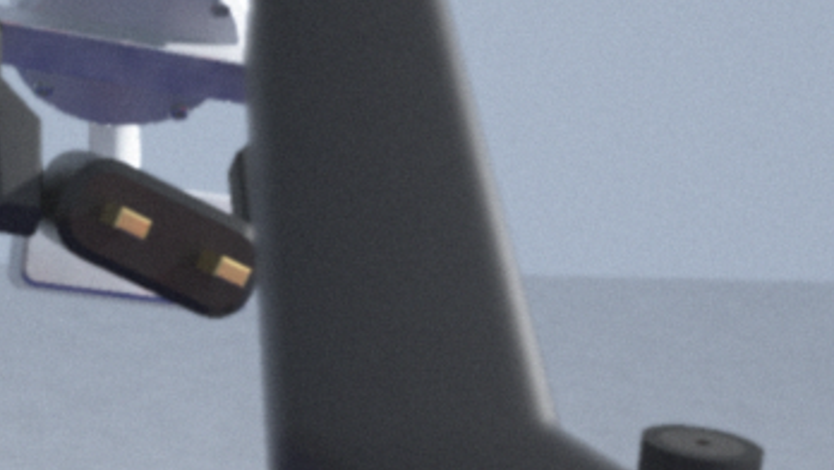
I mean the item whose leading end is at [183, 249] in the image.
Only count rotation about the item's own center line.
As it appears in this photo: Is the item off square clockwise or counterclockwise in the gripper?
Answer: Clockwise

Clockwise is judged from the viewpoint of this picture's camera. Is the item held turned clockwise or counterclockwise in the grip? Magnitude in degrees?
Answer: Clockwise, 17 deg
